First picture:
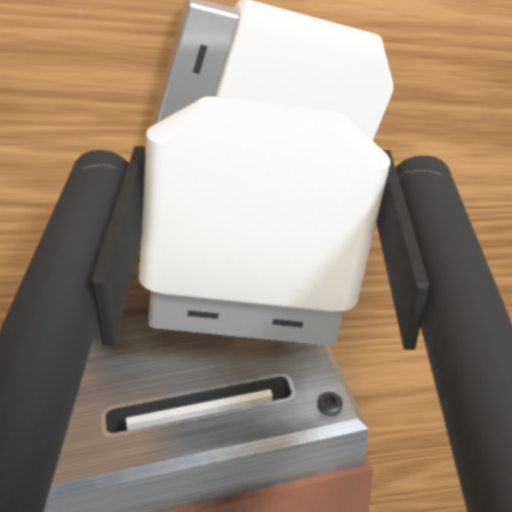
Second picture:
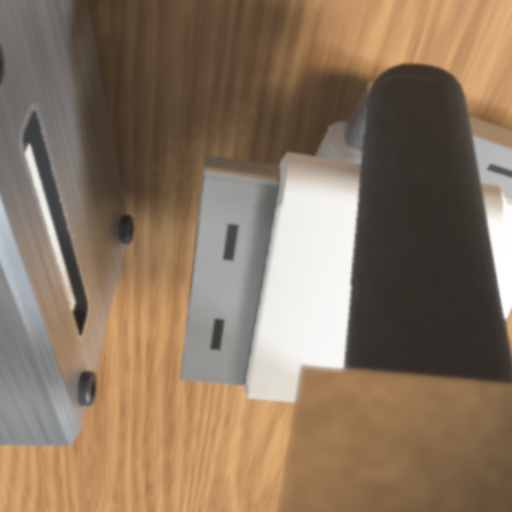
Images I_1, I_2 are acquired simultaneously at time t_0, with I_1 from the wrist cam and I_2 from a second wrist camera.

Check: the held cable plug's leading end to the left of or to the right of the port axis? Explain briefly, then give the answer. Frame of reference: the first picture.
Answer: Leading end at (243,328), port at (200,403)
Gap along the axis ≈ 14.5 mm
Pushed straight in, it lands at (244,385)
Its miss has a component of 45.1 px right
Scale that way ≈ 5.28 px/mm
Offset = 45.1 / 5.28 = 8.5 mm
Answer: right
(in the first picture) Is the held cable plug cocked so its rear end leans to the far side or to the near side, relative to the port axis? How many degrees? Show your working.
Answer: If it were straight, the held cable plug would be seen about 48° from end-on
It's seen about 49° from end-on
Its rear end leans 49 - 48 = 1° to the far side, so its leading end points to the near side
Answer: far side, 1°
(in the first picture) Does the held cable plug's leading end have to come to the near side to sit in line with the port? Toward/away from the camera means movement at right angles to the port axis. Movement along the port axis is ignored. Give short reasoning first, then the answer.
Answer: The first picture: leading end at (243,328), port at (200,403)
The second picture: leading end at (191,274), port at (60,236)
Let g be the gap along the axis, d the offset away from the first picture's camera, and s the offset to the right in the first picture
s ≈ 8.5 mm
In the first picture it looks 12.0 mm out along the axis: 0.67 g + 0.74 d - 0.04 s = 12.0
In the second picture it looks 16.2 mm out along the axis: 0.96 g + 0.22 d + 0.17 s = 16.2
Solving: g = 14.6 mm, d = 3.5 mm
Answer: yes
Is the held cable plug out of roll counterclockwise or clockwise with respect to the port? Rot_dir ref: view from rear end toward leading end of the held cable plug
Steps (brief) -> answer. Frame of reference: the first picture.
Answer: Across its leading end, its midline runs from (149,318) to (335,337)
Matched to the port, that would run from (148,334) to (330,322)
So it's rolled about 14° clockwise
Answer: clockwise
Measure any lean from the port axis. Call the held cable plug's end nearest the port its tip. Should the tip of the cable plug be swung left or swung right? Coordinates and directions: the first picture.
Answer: It should be swung right.
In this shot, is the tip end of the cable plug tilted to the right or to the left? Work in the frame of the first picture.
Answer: It's tilted to the left.
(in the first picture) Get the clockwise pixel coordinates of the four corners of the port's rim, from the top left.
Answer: (105,410), (285,375), (293,397), (106,435)
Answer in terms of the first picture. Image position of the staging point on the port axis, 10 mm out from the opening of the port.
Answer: (197,364)
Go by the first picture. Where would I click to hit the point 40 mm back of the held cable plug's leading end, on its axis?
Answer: (271,129)
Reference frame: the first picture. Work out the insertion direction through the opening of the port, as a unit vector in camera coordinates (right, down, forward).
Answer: [0.00, 0.89, 0.46]
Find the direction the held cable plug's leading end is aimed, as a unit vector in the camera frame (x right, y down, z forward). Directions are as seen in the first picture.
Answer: [-0.13, 0.89, 0.43]
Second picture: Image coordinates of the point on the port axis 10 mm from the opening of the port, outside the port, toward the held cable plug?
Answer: (146,239)
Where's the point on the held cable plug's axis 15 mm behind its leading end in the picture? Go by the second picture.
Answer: (304,288)
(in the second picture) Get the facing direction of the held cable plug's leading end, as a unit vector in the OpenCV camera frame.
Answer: [-0.97, -0.13, -0.22]
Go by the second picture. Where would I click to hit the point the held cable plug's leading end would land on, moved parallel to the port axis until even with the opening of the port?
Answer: (77,270)
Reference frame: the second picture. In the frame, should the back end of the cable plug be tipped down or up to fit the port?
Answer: up
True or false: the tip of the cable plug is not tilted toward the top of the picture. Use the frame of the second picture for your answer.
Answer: False
